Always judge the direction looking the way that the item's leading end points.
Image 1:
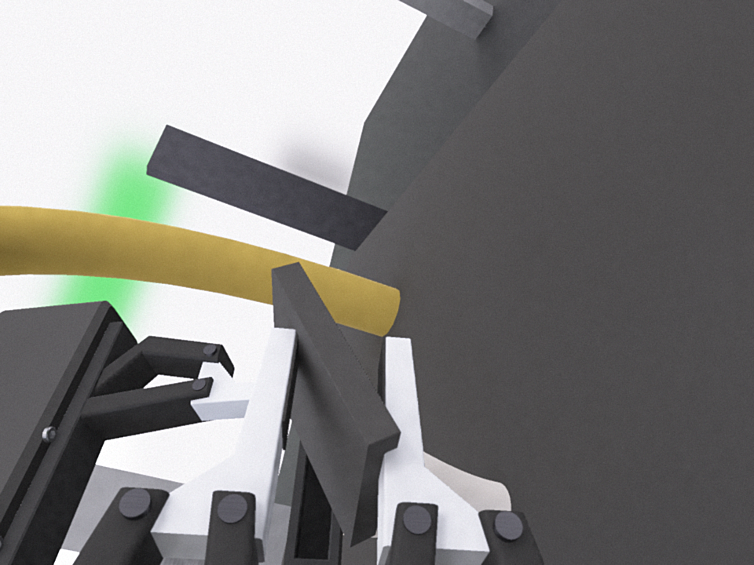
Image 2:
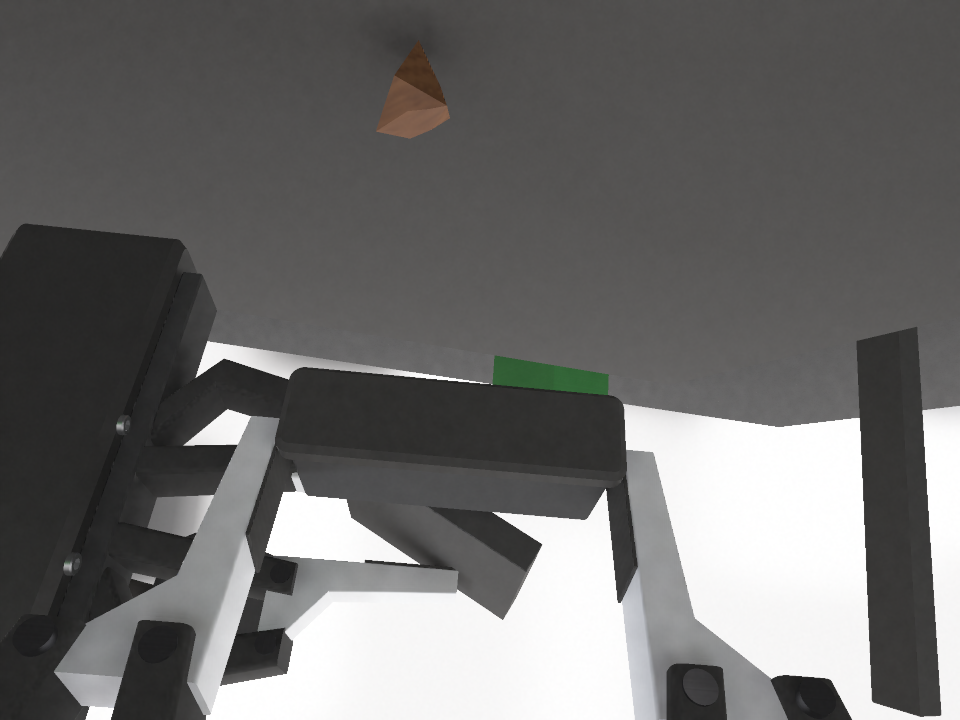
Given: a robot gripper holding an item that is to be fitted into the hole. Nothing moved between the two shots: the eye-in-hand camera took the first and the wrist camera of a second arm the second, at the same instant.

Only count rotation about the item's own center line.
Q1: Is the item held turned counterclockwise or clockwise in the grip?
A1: Counterclockwise
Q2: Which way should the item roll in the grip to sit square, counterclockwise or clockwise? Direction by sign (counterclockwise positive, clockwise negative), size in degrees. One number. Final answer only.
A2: -29
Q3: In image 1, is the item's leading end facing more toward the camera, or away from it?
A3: Away
